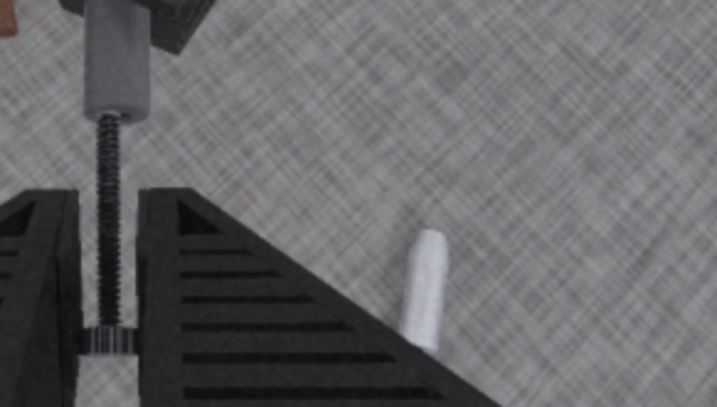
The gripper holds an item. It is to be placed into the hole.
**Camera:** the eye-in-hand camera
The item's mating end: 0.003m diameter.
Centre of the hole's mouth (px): (116, 117)
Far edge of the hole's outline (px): (116, 120)
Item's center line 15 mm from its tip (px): (108, 244)
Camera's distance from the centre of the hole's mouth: 15.1 cm
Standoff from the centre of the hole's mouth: 1.7 mm
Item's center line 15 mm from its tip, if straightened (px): (107, 244)
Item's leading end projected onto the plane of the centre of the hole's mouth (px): (108, 100)
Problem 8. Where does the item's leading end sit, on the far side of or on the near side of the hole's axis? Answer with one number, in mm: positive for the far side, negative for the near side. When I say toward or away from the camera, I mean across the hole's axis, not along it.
-7.6
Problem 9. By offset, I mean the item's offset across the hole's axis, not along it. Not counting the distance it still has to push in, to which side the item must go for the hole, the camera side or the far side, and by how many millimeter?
To the far side, 7.6 mm.
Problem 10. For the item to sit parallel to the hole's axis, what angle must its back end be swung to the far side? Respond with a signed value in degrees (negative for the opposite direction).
-2
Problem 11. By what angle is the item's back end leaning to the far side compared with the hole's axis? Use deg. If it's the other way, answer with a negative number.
2
